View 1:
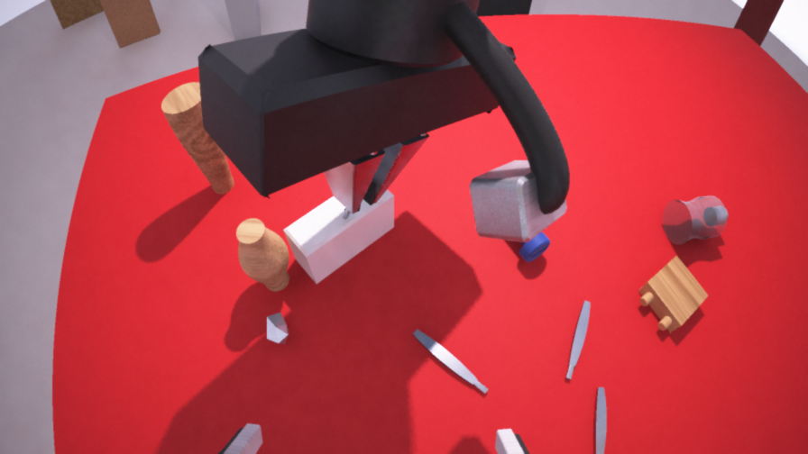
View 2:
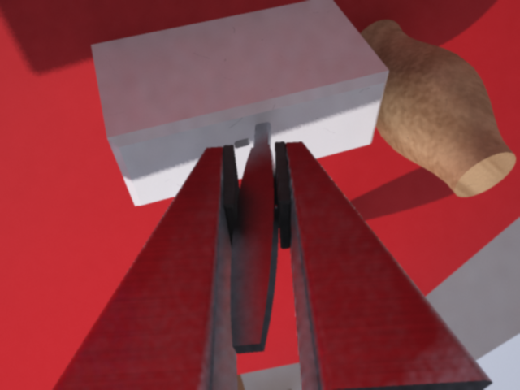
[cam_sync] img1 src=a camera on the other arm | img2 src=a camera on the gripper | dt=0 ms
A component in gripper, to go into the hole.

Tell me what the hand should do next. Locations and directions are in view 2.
Swing the component's tail end 17° to the right and 16° further from the camera, pivoting on its leading end. Turn it 13° clockwise, as seen from its tail end. Shift the component 6 mm to the left and 4 mm further from the camera. Then slide it straight in.
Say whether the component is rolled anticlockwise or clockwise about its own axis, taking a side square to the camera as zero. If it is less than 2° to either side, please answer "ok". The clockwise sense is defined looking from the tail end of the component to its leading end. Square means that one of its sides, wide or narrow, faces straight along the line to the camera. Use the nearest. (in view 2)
Anticlockwise
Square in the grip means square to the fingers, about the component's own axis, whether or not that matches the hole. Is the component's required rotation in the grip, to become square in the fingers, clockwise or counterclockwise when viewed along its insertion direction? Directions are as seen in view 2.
Clockwise
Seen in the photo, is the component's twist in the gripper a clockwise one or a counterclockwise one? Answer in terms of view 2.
It's a counterclockwise twist.
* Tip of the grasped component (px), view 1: (345, 217)
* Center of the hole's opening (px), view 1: (346, 209)
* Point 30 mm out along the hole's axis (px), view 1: (342, 178)
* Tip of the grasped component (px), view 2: (263, 126)
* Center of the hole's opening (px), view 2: (242, 143)
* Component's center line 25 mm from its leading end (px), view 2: (258, 196)
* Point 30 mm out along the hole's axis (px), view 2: (282, 239)
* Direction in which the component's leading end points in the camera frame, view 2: [0.04, -0.68, 0.74]
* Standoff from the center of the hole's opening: 1 mm
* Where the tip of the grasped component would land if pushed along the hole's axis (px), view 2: (261, 122)
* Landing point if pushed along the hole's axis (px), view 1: (345, 218)
